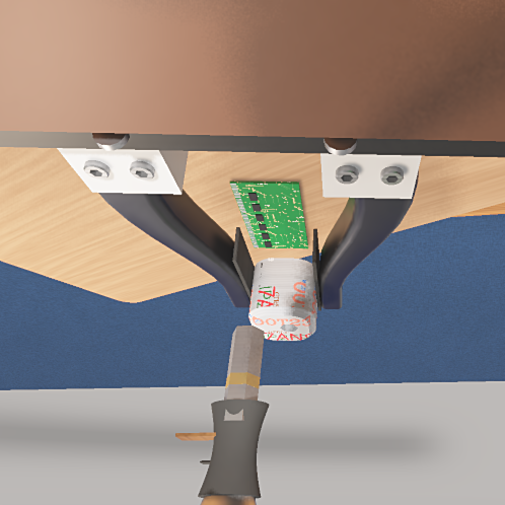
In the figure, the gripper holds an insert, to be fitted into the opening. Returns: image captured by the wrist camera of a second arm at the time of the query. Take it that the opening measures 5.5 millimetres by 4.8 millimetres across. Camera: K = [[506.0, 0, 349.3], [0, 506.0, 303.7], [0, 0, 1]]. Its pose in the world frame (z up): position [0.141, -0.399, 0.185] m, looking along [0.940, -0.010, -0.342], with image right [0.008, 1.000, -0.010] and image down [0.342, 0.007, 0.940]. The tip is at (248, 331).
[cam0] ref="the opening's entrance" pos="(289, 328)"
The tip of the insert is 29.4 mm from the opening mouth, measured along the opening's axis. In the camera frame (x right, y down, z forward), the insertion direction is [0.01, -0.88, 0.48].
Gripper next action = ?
Twist the insert 7° clockwise, as seen from its rear end. Shift the insert 8.2 mm right and 58.5 mm to the far side. Then push it straight in.

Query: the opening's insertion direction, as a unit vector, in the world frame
[0.15, 0.00, -0.99]

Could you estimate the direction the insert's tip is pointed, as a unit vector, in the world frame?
[0.15, 0.00, -0.99]

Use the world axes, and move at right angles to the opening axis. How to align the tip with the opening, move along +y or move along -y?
-y

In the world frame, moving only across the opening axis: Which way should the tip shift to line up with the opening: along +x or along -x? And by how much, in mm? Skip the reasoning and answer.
58.4 mm +x

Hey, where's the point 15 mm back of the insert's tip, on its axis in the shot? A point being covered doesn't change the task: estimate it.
(238, 422)

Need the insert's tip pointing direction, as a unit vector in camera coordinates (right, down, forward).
[0.01, -0.88, 0.48]

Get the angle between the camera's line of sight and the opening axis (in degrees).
64

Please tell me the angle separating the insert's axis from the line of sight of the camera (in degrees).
65

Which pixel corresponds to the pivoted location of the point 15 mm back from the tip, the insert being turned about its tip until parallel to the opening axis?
(238, 422)

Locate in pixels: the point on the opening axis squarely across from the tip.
(281, 427)

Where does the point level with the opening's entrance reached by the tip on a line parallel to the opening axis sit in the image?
(265, 192)
